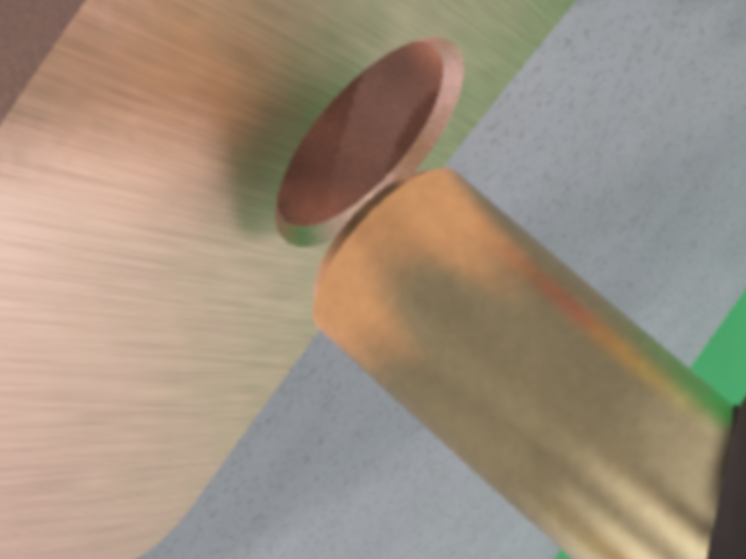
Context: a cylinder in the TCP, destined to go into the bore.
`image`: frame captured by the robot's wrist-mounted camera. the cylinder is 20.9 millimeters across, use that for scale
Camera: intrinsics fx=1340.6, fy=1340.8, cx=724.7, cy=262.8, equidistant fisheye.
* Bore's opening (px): [372, 144]
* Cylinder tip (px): [376, 239]
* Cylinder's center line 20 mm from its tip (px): [521, 368]
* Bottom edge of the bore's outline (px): [297, 231]
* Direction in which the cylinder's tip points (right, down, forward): [-0.76, -0.62, 0.18]
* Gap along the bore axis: 8.1 mm
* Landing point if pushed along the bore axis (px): [322, 190]
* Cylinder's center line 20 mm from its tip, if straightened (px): [521, 368]
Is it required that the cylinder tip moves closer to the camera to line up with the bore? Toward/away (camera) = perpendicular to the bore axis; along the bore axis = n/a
No
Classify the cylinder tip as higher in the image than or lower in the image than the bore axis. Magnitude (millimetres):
6.9 mm lower
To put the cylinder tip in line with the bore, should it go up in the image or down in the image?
Up
